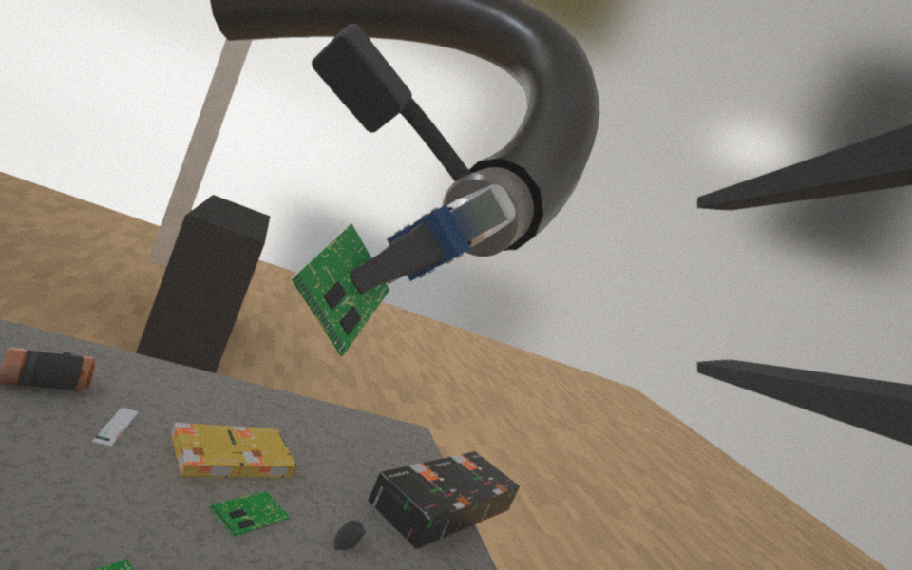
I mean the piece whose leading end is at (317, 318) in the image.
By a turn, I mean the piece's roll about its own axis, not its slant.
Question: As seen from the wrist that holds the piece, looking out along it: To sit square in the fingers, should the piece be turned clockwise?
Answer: Yes
